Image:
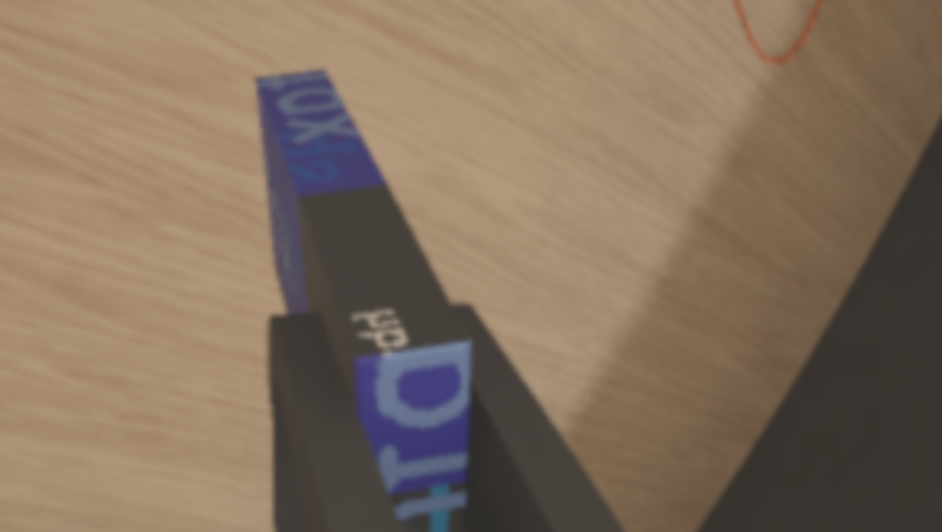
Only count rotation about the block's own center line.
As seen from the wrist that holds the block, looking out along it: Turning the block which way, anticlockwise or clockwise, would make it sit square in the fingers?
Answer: clockwise
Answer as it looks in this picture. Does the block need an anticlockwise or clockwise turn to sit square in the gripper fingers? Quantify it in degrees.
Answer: clockwise, 5°
